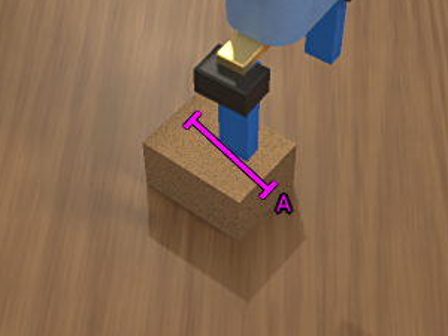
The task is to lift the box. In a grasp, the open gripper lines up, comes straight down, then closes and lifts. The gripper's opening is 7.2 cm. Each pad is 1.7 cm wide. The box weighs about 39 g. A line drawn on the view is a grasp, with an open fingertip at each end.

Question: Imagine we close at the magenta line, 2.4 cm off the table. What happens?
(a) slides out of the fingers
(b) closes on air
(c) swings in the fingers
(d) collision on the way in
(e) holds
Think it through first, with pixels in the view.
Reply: Open fingertips: (192, 119) and (268, 190)
Way in: a finger hits the box at (196, 93).
Answer: d
